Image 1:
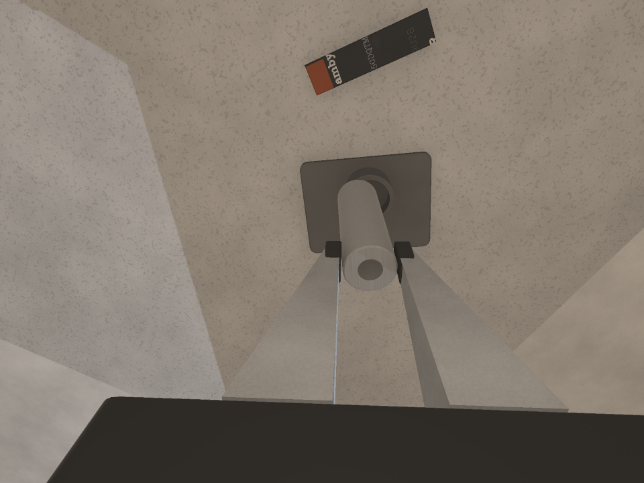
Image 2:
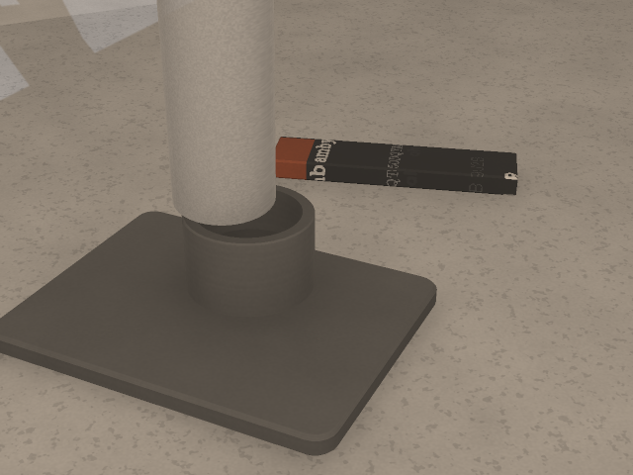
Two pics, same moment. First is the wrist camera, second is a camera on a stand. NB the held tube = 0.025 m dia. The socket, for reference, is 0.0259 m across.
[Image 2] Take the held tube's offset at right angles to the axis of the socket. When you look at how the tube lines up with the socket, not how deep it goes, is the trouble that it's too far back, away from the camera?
Yes
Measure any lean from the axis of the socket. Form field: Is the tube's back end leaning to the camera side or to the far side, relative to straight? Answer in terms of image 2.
The back end leans 5° to the camera side.
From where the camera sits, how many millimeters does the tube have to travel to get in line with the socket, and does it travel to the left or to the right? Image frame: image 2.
5.7 mm, to the right
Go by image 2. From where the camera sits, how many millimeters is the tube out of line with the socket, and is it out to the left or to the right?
5.7 mm, to the left
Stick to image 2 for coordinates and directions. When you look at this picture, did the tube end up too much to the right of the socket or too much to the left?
left
